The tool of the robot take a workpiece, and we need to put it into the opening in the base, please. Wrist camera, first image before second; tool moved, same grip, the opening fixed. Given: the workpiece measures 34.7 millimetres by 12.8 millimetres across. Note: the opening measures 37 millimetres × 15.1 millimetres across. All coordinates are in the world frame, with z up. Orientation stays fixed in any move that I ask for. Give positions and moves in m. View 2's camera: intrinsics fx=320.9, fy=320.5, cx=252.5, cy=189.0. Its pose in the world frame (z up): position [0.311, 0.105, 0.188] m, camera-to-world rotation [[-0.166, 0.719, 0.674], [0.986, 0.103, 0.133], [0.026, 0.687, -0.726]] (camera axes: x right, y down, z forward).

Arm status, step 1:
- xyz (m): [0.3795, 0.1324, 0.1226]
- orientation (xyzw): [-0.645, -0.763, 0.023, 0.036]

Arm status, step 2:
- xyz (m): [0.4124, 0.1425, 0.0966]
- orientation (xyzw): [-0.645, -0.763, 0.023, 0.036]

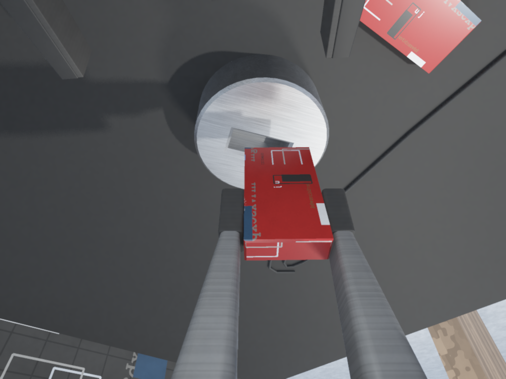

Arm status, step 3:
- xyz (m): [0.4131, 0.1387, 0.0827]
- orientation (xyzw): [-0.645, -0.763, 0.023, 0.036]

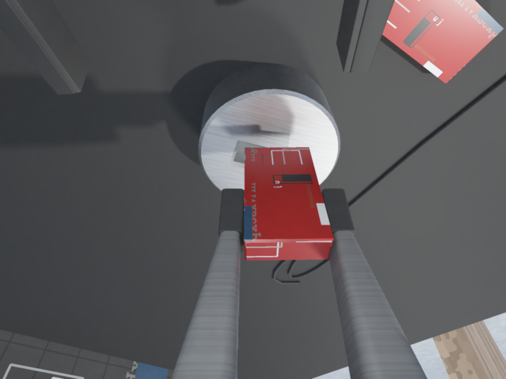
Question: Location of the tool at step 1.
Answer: [0.3795, 0.1324, 0.1226]

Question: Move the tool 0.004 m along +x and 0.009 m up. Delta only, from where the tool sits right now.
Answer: [0.0040, 0.0000, 0.0090]
